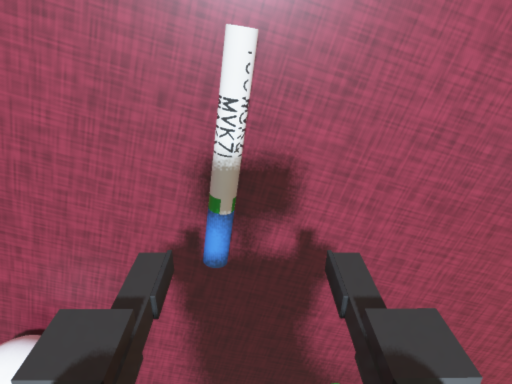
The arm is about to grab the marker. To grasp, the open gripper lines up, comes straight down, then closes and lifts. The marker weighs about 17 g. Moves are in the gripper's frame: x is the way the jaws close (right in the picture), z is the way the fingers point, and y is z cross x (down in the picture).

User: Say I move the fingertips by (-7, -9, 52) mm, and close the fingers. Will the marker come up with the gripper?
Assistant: No.
